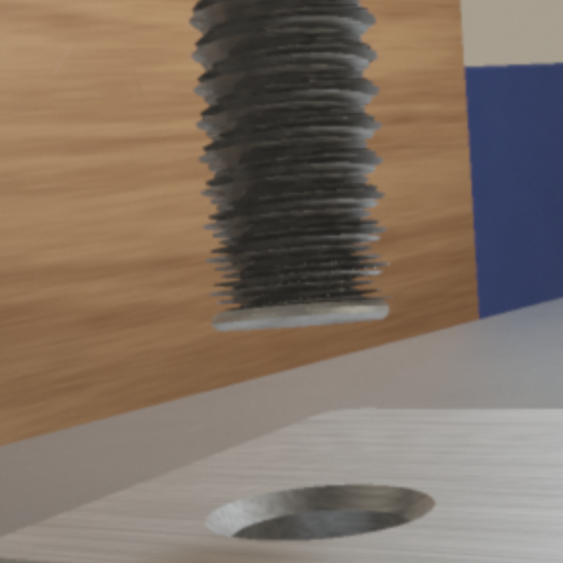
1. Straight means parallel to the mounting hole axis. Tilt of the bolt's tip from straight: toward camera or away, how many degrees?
Toward, 7°
